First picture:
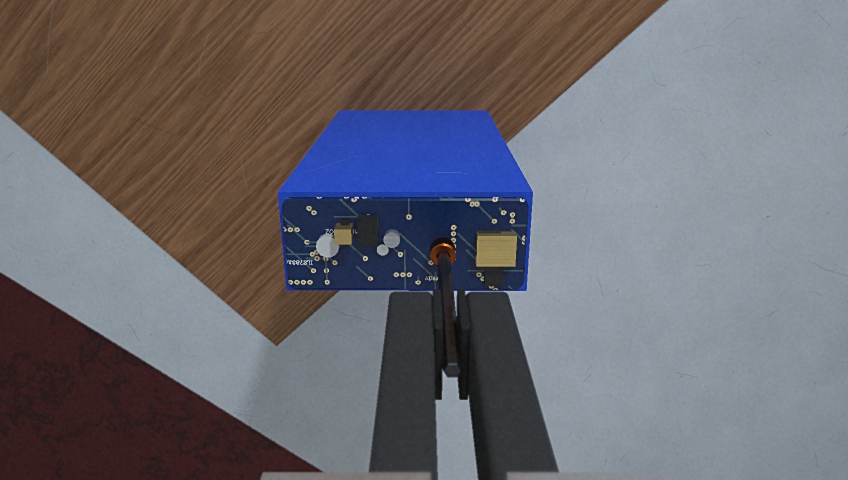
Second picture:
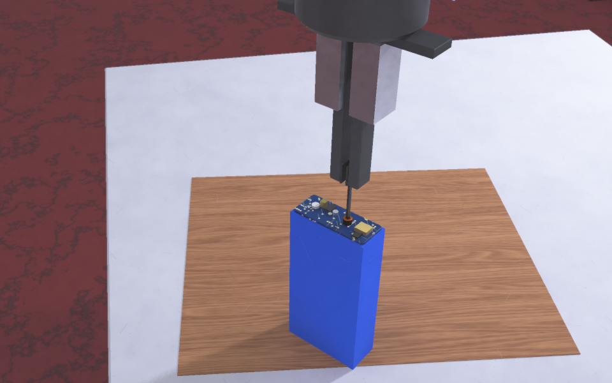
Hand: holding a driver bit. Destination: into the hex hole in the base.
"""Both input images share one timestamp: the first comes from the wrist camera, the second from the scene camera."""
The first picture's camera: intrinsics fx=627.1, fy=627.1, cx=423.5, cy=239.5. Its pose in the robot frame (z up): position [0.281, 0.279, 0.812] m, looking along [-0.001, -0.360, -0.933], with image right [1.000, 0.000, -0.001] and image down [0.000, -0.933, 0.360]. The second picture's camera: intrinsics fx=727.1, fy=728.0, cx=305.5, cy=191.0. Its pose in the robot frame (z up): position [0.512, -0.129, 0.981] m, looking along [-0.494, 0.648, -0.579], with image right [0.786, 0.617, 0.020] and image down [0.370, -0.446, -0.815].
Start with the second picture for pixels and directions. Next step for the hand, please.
It's lined up and straight, so guide it straight in.
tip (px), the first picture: [443, 258]
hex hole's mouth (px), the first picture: [443, 256]
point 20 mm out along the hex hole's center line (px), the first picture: [445, 290]
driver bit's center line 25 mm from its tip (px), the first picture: [447, 303]
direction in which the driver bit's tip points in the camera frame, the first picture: [0.00, -0.36, 0.93]
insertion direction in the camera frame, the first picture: [0.00, -0.36, 0.93]
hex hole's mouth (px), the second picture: [347, 217]
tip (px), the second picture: [347, 216]
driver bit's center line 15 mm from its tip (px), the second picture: [349, 199]
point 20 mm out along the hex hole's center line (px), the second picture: [349, 194]
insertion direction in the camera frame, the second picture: [-0.02, 0.81, 0.58]
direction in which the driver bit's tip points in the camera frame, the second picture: [-0.02, 0.82, 0.58]
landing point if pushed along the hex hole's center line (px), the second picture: [347, 217]
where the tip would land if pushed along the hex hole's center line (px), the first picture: [443, 256]
